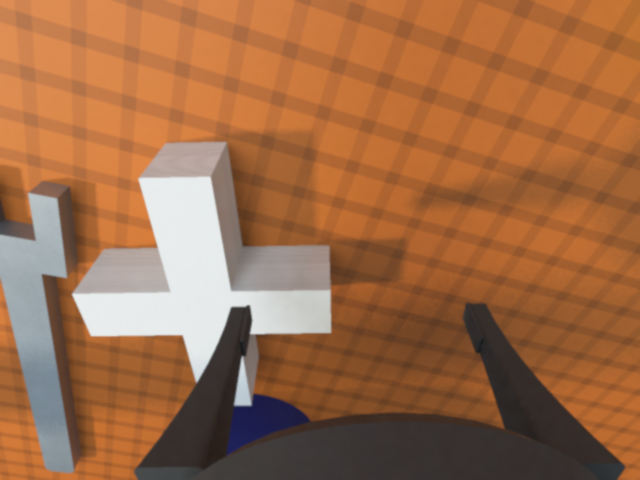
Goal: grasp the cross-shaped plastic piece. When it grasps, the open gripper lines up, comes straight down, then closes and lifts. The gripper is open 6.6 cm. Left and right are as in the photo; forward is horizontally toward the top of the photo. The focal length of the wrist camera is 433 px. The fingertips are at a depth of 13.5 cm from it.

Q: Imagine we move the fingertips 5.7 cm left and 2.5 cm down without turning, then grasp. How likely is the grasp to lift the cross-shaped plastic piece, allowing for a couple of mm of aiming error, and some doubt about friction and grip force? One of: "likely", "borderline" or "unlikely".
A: unlikely

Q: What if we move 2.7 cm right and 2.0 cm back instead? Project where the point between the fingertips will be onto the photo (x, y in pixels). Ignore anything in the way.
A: (433, 355)

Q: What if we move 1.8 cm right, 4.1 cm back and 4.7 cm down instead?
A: (385, 305)
